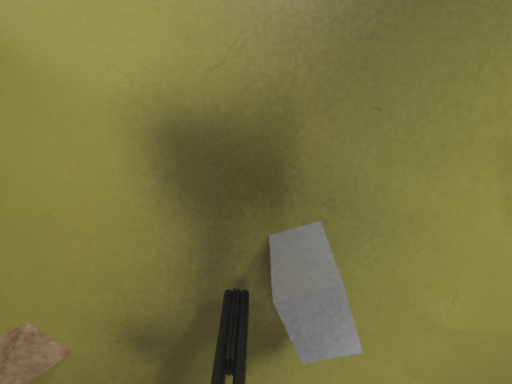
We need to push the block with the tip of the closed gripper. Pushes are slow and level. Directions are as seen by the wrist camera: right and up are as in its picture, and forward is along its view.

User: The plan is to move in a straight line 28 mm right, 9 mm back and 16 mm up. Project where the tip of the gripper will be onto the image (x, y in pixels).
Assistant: (299, 268)

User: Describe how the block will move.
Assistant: It slides, and turns clockwise by about 30° (seen from above).

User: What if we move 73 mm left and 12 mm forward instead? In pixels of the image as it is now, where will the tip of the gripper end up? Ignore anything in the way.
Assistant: (99, 287)
